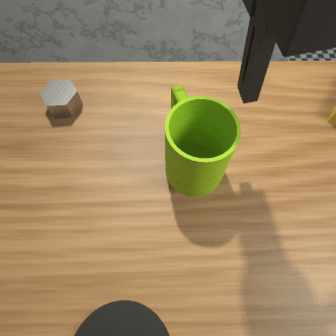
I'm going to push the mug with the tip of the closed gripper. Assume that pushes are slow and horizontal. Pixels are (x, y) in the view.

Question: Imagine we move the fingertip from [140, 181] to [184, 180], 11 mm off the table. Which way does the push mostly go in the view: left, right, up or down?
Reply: right

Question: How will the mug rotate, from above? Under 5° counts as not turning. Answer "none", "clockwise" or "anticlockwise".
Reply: anticlockwise
